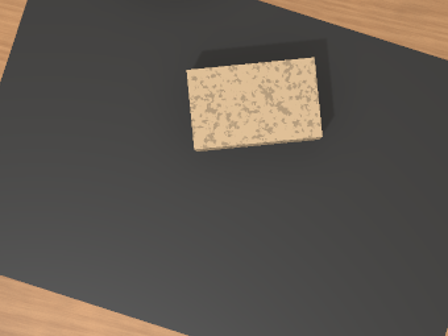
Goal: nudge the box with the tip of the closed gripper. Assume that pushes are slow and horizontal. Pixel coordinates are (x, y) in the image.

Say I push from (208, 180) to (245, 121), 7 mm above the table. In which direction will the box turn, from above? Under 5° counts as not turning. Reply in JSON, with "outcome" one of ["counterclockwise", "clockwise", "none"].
{"outcome": "clockwise"}
